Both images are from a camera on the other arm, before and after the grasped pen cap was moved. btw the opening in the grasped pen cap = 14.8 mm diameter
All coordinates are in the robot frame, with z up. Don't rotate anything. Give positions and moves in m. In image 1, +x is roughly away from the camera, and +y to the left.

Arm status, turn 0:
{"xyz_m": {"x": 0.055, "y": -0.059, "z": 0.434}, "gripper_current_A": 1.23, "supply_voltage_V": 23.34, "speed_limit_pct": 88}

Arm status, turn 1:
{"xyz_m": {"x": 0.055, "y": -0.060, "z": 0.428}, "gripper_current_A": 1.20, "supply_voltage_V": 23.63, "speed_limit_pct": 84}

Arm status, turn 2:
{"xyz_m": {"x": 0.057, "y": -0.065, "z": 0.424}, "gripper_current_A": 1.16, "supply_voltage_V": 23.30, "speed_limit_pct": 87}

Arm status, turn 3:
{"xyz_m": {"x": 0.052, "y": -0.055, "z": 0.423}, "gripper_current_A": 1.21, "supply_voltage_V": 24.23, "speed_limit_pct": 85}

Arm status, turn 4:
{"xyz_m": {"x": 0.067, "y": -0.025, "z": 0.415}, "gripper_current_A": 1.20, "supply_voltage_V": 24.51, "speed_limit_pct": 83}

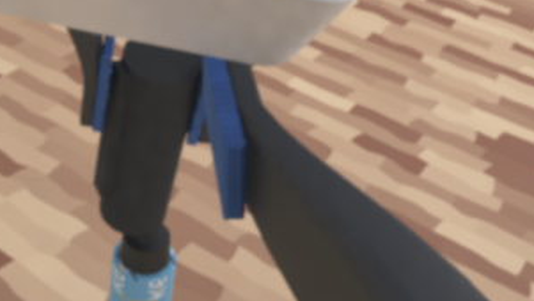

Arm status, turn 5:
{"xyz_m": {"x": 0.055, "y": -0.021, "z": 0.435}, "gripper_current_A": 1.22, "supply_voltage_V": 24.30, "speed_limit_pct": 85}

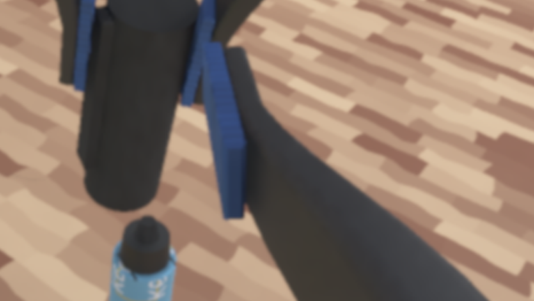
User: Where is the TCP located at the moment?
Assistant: {"x": 0.055, "y": -0.021, "z": 0.435}

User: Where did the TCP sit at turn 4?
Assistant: {"x": 0.067, "y": -0.025, "z": 0.415}

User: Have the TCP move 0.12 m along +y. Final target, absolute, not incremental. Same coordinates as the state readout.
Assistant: {"x": 0.055, "y": 0.099, "z": 0.435}
